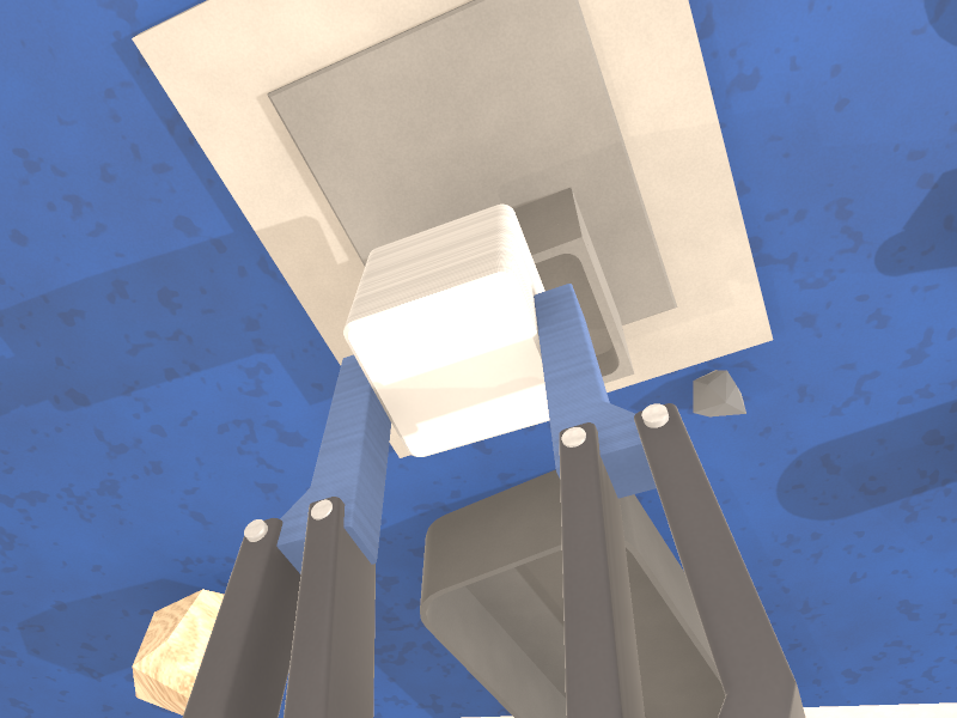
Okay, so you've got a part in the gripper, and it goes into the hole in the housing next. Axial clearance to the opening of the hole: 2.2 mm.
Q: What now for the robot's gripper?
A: Swing the part's tail end 2.8° away from the camera, pivoting on its leading end. Move the part 17.5 mm right and 17.3 mm away from the camera. Then slide it straight in.

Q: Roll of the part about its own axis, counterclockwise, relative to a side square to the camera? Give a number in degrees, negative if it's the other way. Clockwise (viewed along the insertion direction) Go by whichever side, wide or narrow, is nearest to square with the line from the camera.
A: 26.5

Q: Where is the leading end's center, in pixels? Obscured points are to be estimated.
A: [465, 290]

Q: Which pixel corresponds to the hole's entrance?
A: [528, 337]

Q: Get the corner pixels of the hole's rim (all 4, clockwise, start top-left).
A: [428, 302], [575, 248], [623, 370], [487, 413]

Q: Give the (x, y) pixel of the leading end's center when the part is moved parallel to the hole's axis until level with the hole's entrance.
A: [465, 286]

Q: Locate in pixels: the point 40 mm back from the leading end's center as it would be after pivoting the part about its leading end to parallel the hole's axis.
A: [461, 377]
